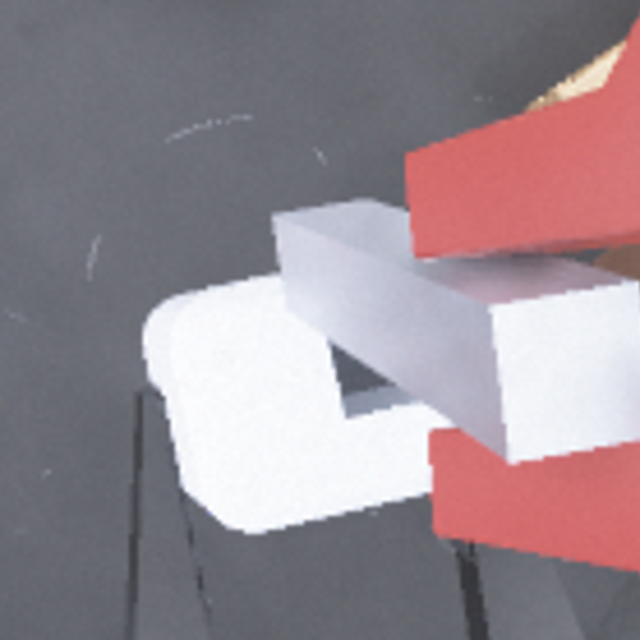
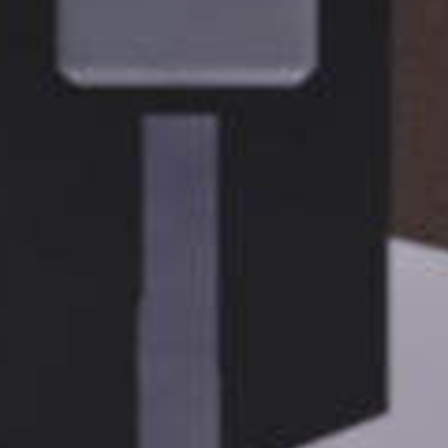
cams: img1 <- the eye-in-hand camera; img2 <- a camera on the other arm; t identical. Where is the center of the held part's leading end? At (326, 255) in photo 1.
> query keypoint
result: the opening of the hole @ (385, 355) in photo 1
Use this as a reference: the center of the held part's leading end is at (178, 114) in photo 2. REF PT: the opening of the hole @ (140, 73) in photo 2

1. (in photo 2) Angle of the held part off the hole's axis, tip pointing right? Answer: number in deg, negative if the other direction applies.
0

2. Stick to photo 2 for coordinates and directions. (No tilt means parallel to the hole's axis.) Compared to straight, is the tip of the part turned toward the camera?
No

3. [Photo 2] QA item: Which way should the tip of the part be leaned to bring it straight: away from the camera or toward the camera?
The tip should be leaned 7° toward the camera.

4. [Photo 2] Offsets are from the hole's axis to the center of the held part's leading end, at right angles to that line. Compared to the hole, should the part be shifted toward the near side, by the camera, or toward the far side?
Toward the near side, 12 mm.

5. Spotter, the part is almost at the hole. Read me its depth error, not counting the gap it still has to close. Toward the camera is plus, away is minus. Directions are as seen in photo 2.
-12 mm

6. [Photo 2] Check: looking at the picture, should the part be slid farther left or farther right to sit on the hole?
Farther left

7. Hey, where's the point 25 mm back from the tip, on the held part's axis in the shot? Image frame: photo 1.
(379, 279)

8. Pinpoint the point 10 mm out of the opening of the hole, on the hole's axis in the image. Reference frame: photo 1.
(404, 357)

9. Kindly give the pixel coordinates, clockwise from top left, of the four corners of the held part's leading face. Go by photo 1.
(271, 214), (366, 199), (380, 295), (286, 311)

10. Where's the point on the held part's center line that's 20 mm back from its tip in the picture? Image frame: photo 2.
(178, 259)

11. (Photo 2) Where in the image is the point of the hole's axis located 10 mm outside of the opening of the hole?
(140, 149)

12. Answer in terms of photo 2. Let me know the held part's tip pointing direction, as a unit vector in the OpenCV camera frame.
[0.00, -0.99, 0.16]

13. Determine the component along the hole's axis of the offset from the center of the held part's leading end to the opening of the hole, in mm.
7

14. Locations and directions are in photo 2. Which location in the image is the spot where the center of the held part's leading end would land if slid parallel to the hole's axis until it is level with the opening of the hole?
(178, 65)

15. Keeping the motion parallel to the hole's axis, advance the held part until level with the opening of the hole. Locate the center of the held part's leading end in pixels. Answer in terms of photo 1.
(316, 257)
